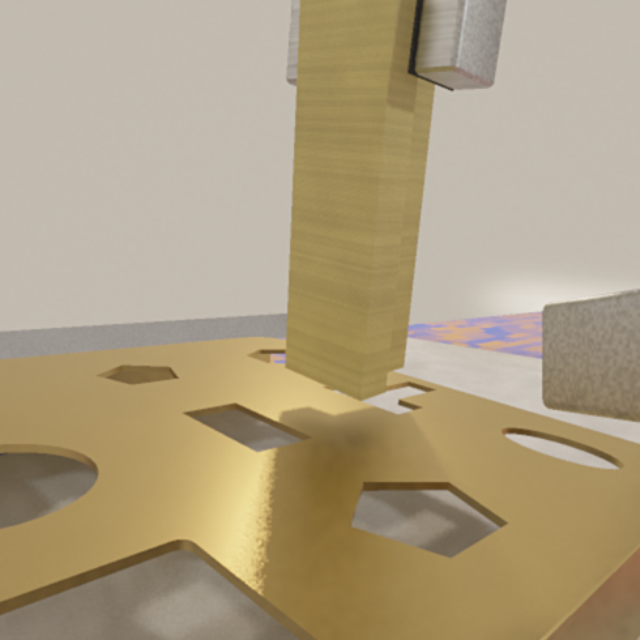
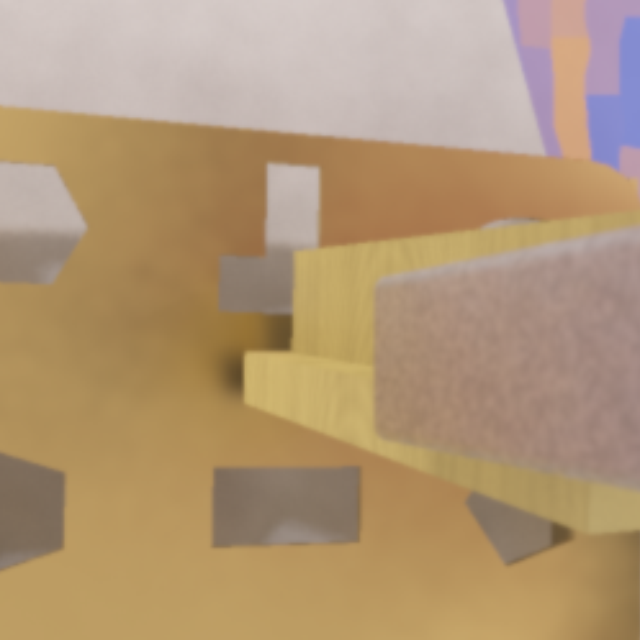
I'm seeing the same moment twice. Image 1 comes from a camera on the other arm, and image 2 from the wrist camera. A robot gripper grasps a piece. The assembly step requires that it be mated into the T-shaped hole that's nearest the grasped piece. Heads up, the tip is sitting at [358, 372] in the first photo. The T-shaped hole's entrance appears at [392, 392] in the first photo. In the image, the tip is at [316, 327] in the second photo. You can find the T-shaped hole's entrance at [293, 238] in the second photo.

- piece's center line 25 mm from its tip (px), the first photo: [363, 303]
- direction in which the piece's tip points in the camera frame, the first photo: [-0.08, 0.94, 0.32]
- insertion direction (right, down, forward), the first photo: [-0.08, 0.97, 0.21]
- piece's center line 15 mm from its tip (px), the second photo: [343, 329]
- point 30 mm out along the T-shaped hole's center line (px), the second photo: [335, 219]
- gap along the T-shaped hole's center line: 11.4 mm
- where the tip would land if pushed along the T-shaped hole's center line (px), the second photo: [301, 329]
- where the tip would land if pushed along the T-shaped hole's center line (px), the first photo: [355, 403]
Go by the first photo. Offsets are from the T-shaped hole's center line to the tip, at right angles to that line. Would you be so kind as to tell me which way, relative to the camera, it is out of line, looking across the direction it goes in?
Toward the camera
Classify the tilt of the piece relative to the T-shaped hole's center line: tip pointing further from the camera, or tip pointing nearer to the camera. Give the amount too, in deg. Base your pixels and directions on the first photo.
6° further
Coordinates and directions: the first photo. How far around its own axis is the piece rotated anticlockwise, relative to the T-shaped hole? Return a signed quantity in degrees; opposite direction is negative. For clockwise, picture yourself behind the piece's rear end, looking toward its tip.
1
